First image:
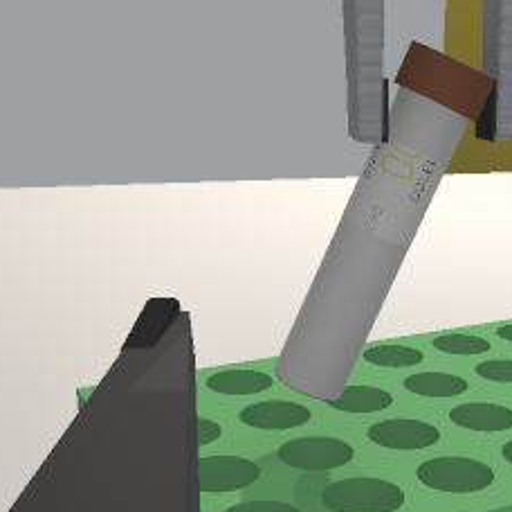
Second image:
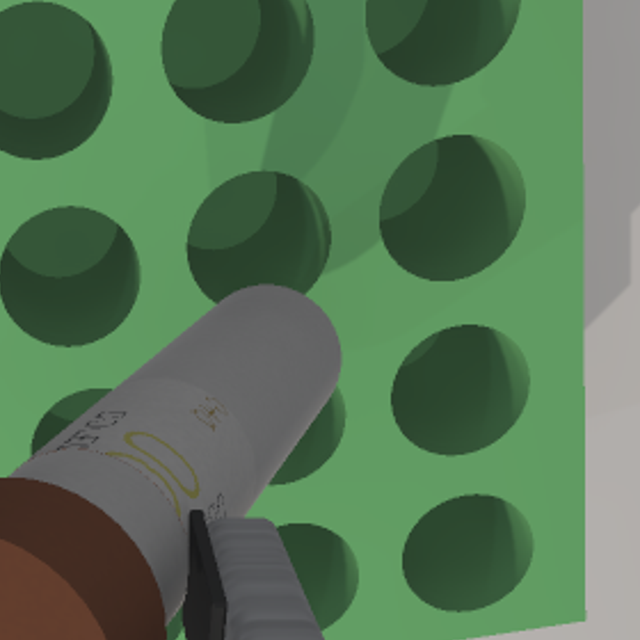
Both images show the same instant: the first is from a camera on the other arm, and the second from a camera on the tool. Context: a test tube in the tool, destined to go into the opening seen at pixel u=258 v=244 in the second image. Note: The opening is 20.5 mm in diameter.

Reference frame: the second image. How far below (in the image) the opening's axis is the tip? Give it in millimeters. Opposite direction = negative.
11.9
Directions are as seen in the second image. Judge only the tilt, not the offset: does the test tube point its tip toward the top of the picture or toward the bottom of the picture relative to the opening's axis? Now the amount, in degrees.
down, 1°
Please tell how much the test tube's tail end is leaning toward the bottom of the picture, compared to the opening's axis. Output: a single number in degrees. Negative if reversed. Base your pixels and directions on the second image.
-1
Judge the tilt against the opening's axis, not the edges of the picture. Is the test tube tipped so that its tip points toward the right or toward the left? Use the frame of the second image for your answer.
Its tip points toward the right.
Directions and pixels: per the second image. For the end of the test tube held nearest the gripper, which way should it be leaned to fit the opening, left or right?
right
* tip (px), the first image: (305, 385)
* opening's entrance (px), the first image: (316, 452)
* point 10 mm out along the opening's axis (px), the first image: (316, 418)
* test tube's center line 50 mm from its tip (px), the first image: (381, 219)
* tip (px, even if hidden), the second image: (269, 355)
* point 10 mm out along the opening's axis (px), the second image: (271, 260)
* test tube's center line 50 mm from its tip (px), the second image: (155, 477)
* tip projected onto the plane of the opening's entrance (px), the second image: (251, 325)
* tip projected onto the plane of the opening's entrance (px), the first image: (305, 434)
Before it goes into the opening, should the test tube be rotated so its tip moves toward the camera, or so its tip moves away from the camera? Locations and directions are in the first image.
It should be rotated so its tip moves away from the camera.
